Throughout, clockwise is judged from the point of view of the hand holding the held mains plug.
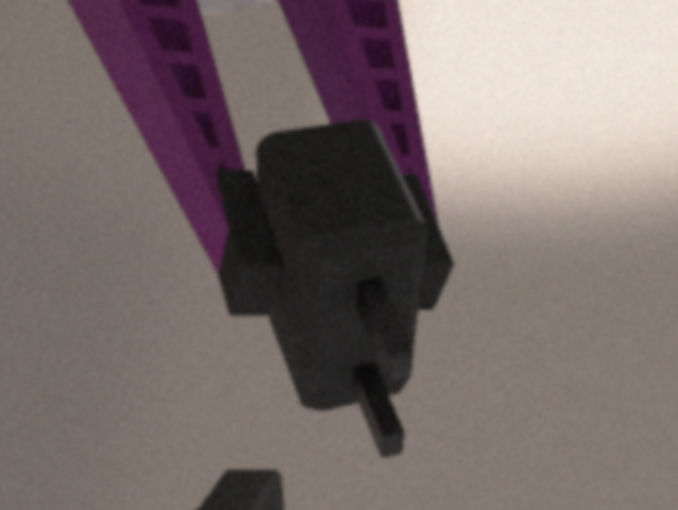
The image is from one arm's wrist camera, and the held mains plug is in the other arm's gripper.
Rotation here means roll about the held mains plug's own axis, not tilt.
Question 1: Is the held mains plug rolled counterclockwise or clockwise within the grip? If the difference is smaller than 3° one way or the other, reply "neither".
clockwise
